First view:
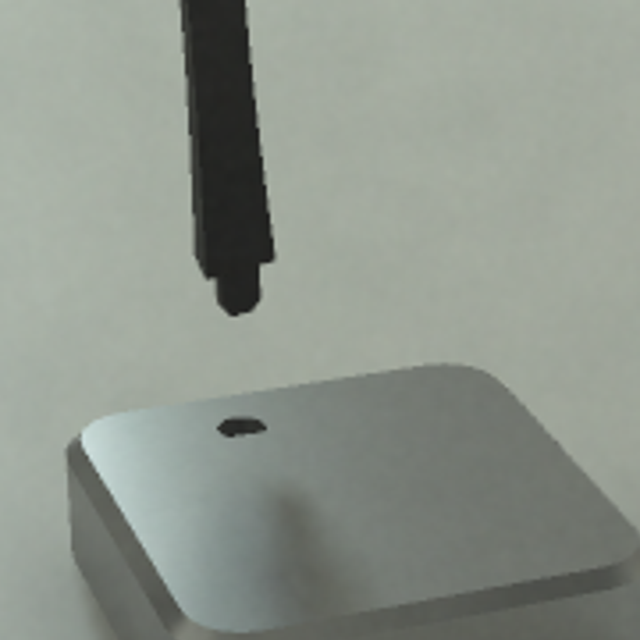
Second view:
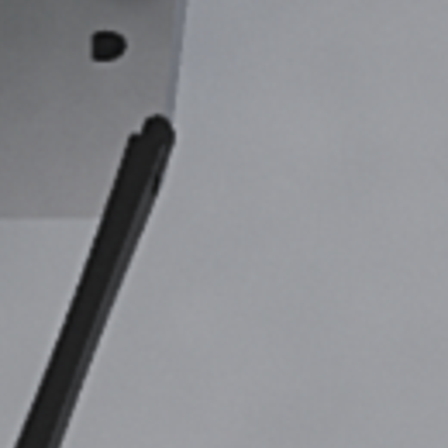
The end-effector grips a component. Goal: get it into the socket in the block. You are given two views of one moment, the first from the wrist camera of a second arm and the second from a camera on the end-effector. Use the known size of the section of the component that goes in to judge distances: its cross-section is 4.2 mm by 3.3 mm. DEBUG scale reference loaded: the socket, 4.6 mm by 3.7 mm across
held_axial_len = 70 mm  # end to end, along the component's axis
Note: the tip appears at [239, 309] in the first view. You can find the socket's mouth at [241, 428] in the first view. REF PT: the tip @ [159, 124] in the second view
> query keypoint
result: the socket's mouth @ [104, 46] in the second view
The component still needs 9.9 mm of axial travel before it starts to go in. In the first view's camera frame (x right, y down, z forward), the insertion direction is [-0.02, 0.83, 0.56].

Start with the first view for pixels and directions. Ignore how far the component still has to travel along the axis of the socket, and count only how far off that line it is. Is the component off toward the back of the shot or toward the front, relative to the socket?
Toward the back
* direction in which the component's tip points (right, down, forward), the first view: [0.00, 0.58, 0.82]
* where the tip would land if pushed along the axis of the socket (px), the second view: [150, 57]
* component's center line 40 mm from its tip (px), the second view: [54, 405]
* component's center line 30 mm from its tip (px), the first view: [217, 55]
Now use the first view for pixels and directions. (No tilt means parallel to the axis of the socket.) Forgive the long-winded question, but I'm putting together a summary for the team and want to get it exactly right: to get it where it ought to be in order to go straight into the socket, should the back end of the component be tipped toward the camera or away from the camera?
Away
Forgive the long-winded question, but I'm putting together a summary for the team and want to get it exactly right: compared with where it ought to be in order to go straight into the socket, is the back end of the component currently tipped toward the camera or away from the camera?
Toward
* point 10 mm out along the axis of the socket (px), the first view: [239, 331]
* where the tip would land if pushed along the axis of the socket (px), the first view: [242, 403]
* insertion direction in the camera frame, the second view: [-0.02, -0.72, 0.69]
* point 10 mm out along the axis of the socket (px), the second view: [112, 115]
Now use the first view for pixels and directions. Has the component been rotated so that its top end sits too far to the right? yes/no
no
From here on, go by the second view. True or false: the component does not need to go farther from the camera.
True
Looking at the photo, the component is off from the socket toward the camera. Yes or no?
No
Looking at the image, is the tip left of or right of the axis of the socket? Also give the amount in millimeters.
right, 5 mm
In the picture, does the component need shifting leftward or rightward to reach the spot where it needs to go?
It needs shifting leftward.
